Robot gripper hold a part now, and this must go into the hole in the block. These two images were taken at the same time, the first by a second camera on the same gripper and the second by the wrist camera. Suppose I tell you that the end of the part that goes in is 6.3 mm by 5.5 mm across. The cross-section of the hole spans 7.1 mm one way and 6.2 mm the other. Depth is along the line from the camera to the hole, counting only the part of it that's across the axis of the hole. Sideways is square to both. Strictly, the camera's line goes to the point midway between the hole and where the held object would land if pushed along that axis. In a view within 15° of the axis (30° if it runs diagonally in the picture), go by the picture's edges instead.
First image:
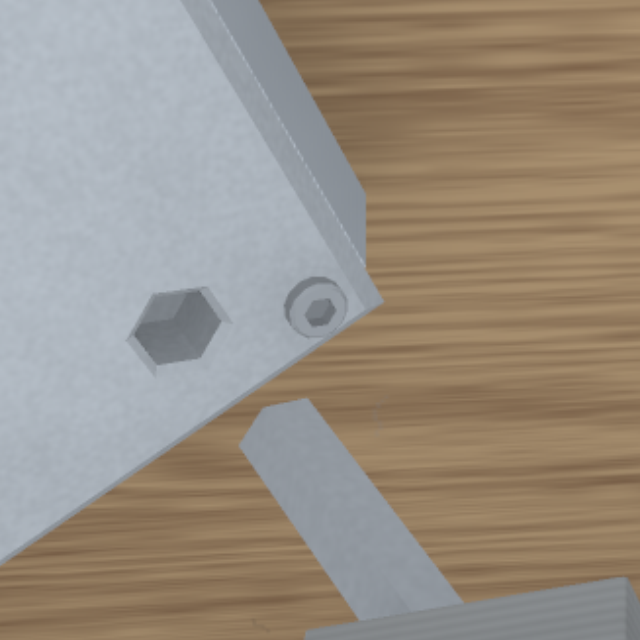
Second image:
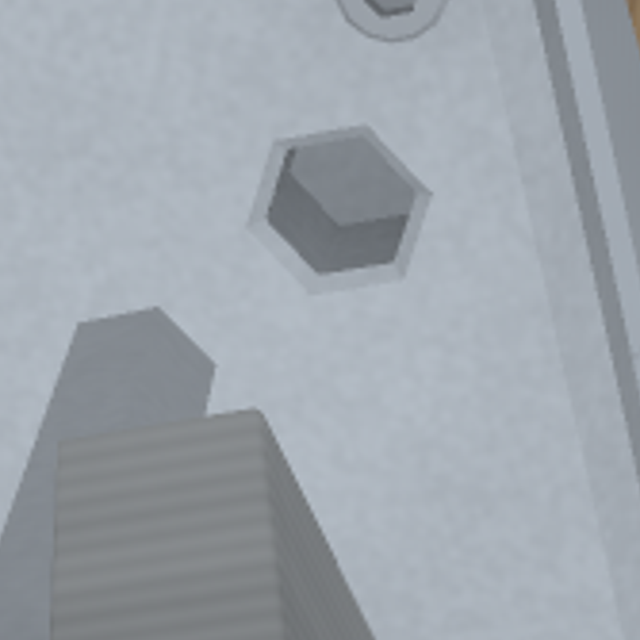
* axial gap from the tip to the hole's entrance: 22 mm
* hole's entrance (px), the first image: [181, 332]
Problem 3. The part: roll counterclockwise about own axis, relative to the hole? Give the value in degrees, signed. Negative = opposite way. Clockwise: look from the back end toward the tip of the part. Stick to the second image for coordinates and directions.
0
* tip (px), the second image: [136, 377]
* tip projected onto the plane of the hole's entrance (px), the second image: [239, 190]
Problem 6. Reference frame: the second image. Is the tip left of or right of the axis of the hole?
left
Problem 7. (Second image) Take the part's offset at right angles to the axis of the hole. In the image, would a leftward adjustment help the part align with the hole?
No
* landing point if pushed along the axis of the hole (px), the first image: [172, 282]
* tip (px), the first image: [280, 431]
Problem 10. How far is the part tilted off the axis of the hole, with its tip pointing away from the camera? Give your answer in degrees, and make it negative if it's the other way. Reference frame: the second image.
4
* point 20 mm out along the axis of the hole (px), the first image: [274, 466]
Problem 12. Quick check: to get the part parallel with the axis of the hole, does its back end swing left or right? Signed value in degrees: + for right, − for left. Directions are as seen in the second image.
-5
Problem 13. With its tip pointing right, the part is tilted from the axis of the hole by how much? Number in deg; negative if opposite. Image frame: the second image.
-5
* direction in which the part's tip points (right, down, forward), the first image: [-0.55, -0.59, 0.60]
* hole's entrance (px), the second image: [338, 211]
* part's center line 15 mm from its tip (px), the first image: [384, 574]
